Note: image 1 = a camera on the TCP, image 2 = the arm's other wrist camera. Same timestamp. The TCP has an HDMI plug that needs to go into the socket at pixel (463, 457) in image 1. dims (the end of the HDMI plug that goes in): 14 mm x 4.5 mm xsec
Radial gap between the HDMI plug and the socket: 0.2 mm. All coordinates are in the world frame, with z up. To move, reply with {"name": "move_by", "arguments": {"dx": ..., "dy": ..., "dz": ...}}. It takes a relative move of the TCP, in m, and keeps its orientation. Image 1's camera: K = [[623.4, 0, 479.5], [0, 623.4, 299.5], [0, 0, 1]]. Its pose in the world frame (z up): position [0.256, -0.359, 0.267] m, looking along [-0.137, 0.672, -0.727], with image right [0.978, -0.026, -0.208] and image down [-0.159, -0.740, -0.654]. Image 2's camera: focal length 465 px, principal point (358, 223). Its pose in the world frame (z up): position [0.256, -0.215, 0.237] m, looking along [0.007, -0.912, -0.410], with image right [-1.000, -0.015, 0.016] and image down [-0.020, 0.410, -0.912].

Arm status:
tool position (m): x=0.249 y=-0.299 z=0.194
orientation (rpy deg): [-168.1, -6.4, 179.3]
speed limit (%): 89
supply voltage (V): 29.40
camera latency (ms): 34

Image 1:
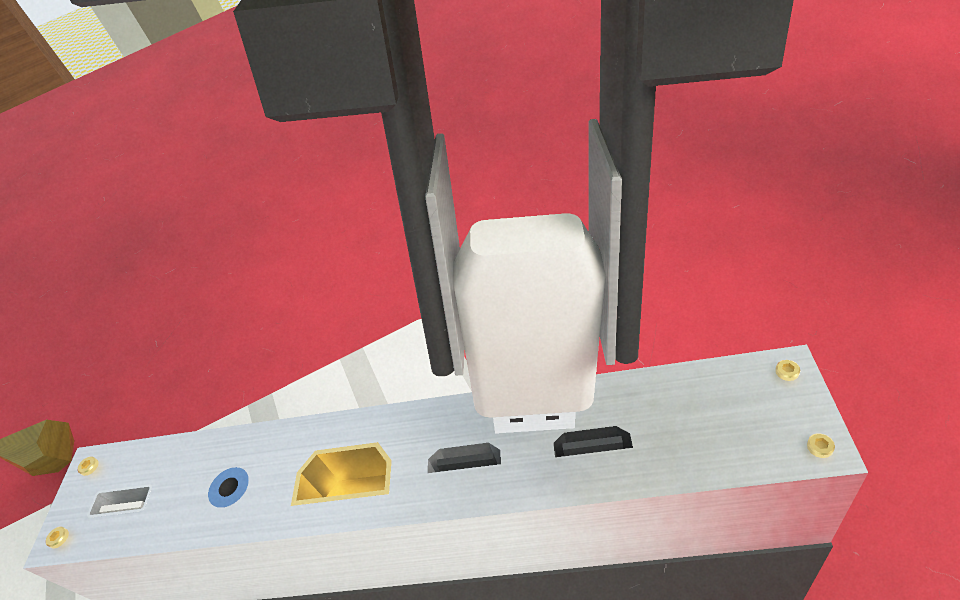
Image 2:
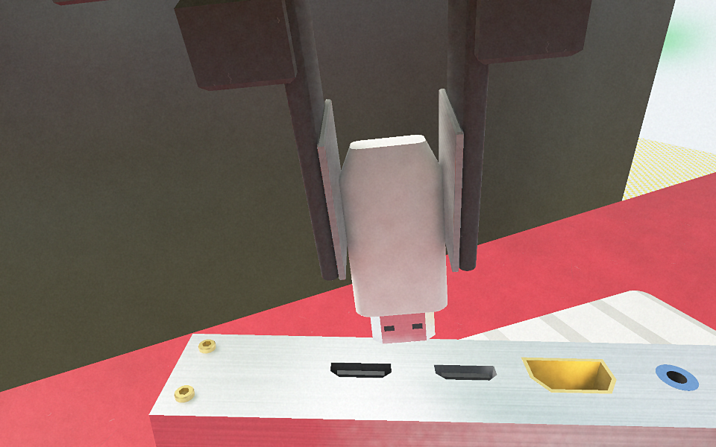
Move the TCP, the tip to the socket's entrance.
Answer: {"name": "move_by", "arguments": {"dx": -0.015, "dy": 0.000, "dz": -0.010}}
